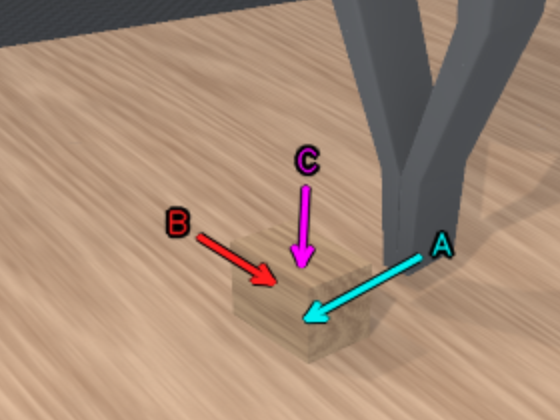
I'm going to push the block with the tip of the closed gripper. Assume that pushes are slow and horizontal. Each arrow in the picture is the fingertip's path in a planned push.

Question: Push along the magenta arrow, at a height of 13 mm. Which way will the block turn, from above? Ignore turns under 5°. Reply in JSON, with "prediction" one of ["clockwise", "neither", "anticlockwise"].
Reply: {"prediction": "anticlockwise"}
